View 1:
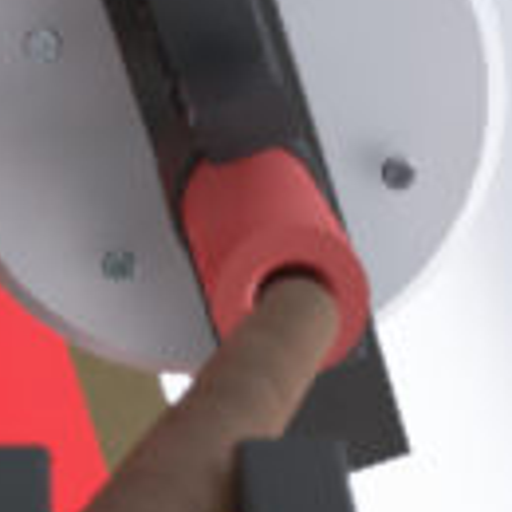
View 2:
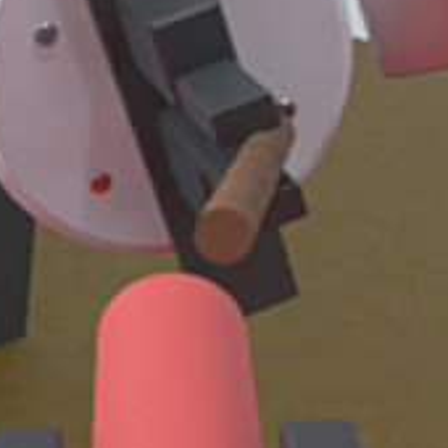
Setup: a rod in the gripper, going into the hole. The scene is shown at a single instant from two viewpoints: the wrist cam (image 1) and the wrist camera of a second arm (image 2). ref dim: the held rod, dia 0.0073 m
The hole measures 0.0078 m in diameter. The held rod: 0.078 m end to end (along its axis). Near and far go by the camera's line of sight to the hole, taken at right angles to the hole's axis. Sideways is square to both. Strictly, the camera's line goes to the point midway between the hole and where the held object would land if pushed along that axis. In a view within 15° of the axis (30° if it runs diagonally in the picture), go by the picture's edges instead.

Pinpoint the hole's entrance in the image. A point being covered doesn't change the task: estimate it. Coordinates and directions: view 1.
(292, 301)
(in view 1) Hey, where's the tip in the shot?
(296, 320)
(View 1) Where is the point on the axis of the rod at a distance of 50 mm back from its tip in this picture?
(195, 465)
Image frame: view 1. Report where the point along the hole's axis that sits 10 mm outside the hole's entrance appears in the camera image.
(305, 330)
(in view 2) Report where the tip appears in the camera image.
(223, 235)
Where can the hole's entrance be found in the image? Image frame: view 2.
(172, 339)
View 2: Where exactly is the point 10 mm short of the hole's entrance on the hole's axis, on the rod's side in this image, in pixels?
(170, 294)
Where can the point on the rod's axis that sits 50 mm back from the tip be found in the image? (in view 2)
(261, 161)
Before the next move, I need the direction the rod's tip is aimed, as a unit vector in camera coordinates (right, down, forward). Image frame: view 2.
[-0.18, 0.27, -0.94]
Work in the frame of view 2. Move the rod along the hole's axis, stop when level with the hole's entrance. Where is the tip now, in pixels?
(237, 347)
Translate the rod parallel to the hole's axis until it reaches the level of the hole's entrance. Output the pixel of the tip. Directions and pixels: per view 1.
(261, 240)
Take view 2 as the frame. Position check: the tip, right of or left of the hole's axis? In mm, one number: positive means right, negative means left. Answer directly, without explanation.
6.8
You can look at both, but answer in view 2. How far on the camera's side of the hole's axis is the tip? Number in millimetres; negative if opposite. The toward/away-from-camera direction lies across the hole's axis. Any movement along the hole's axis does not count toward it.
-1.7
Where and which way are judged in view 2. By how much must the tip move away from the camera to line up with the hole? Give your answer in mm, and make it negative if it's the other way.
-1.7
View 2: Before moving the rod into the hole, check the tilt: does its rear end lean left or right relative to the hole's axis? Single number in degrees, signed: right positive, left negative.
9.2
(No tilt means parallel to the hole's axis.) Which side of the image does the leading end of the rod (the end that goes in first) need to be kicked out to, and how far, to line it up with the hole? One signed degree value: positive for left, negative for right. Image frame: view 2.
-9.2°
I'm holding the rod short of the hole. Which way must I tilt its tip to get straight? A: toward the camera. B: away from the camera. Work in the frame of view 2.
B
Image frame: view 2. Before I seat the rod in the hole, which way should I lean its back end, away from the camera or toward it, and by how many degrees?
Toward the camera, by 13.0 degrees.
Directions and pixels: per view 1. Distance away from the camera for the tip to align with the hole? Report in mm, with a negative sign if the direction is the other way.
7.0
